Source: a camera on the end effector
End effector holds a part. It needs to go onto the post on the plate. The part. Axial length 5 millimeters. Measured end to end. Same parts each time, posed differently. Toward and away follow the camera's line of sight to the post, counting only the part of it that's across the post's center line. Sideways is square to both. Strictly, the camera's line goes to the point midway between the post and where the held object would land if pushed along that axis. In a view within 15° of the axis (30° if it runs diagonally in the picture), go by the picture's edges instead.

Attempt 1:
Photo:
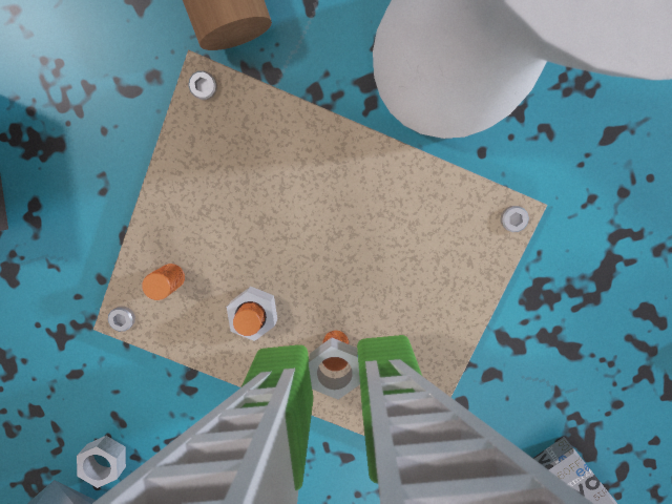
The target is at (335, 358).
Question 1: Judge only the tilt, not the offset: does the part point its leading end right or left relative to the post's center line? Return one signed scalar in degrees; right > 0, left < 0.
0
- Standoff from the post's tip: 2.0 mm

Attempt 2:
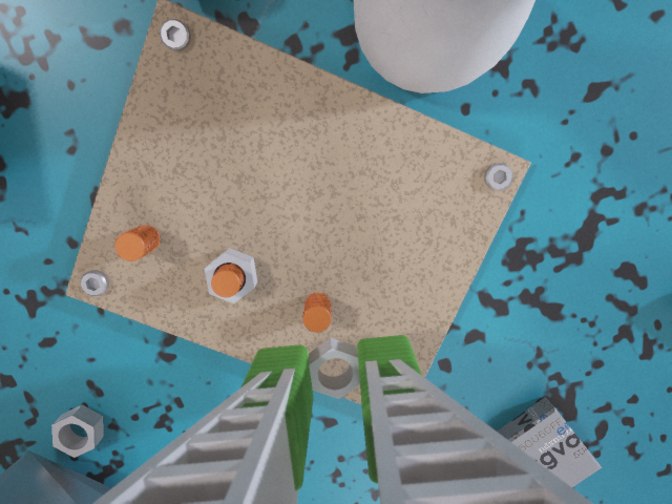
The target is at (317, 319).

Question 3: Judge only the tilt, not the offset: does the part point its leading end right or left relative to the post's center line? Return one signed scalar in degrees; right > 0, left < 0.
-3
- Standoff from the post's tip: 2.0 mm

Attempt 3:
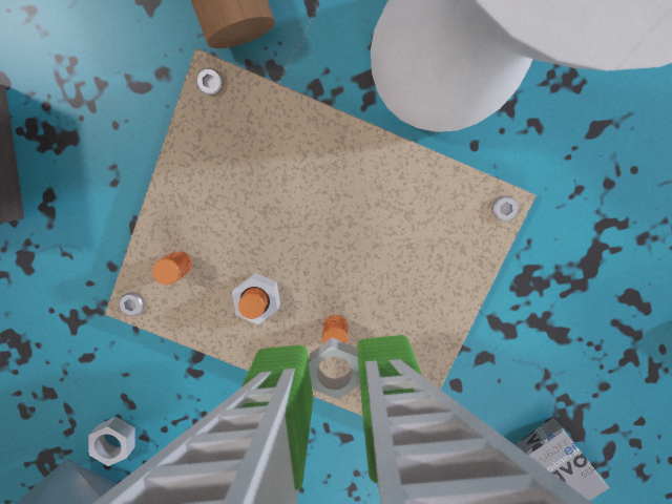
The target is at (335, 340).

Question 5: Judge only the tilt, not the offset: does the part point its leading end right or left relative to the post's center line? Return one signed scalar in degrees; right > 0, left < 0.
0
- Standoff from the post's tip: 8.0 mm

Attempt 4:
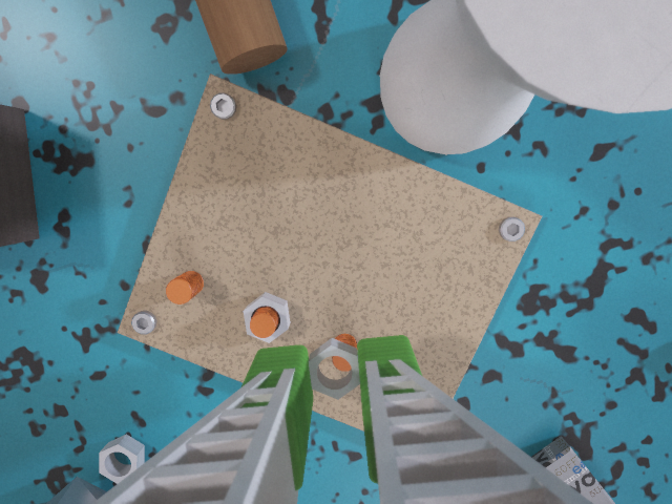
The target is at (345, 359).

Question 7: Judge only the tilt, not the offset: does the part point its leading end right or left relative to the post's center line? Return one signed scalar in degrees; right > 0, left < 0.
0
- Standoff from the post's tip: 8.6 mm

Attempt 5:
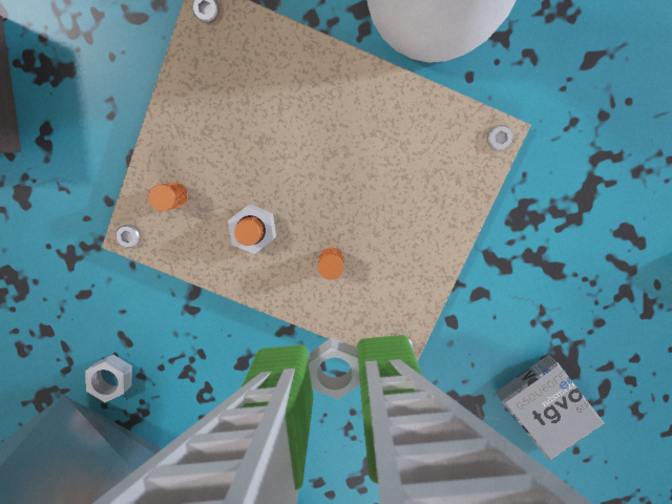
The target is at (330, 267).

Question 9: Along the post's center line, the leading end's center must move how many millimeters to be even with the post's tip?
Can't tell exactly when looking along the axis: probably 5 to 17 mm. A look from the side would help.

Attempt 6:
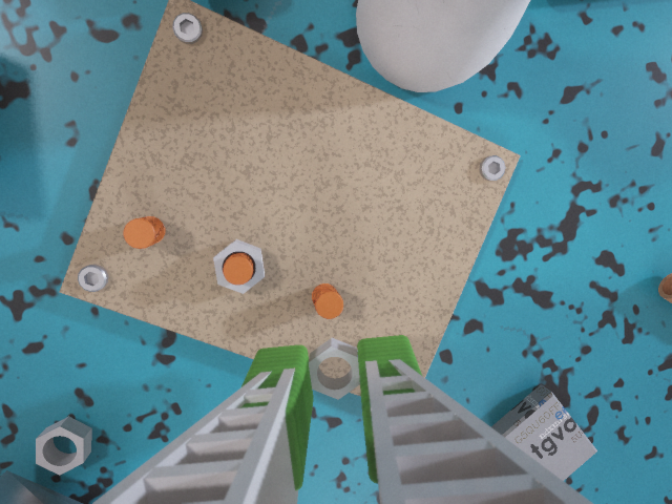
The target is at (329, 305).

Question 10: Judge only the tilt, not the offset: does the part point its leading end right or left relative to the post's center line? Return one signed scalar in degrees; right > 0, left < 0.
9
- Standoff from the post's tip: 1.7 mm

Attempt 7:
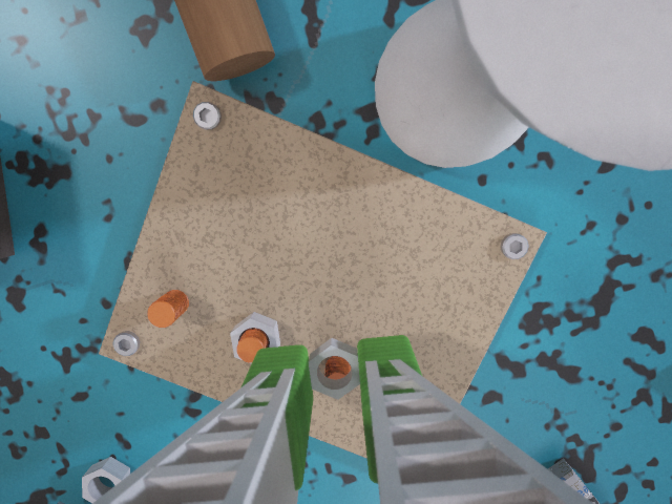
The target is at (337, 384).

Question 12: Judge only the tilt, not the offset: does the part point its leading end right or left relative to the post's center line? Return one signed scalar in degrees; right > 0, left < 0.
0
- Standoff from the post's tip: 2.3 mm

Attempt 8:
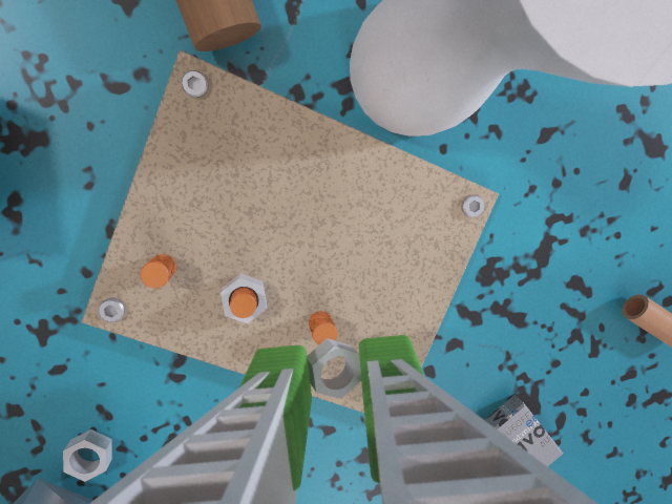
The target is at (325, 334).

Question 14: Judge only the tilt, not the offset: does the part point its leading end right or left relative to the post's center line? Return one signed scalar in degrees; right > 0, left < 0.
-10
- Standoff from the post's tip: 12.7 mm
